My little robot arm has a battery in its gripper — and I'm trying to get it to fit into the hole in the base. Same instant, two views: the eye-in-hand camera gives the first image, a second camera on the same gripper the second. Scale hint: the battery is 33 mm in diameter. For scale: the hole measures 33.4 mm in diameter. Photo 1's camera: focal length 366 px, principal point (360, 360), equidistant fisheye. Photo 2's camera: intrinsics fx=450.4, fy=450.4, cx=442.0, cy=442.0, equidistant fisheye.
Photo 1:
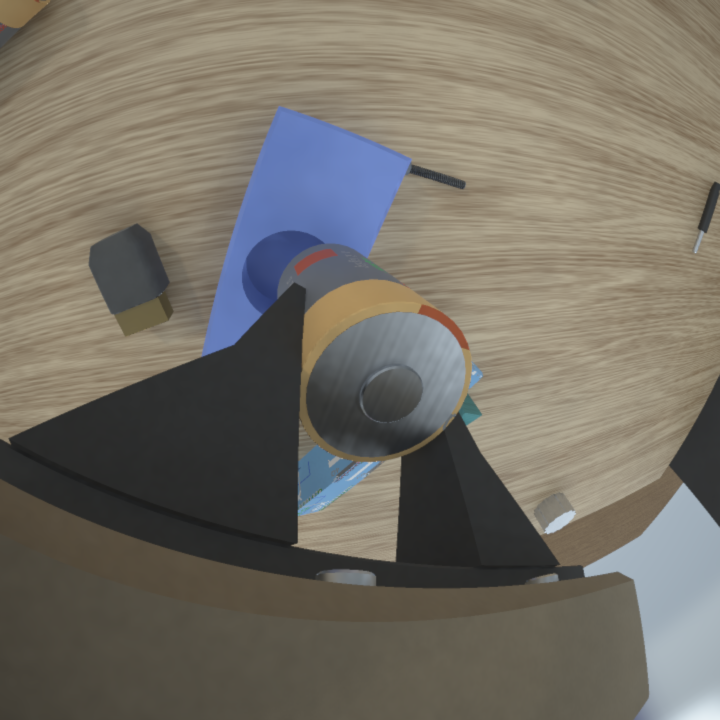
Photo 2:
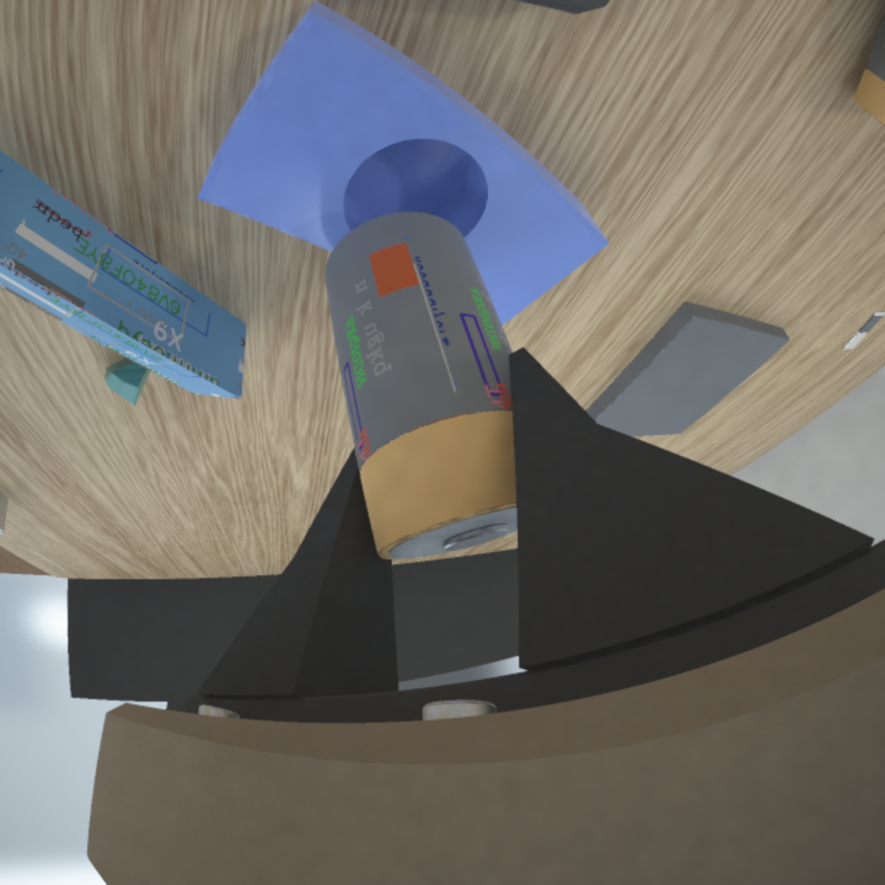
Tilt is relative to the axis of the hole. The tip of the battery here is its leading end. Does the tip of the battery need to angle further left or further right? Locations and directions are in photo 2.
Further right

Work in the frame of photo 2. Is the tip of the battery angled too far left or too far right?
Too far left

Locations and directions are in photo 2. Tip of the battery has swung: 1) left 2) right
1

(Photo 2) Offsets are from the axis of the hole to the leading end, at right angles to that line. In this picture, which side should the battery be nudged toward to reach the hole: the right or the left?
It should be nudged toward the right.

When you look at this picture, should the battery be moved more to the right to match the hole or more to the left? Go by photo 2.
right

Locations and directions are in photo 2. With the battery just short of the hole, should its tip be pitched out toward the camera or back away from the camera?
Back away from the camera

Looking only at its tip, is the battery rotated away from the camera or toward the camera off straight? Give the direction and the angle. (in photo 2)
Toward the camera, 5°

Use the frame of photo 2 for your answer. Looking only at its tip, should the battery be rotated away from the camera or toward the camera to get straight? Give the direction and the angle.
Away from the camera, 5°

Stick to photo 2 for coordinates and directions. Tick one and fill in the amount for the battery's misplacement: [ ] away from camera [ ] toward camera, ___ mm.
Away from camera, 9 mm
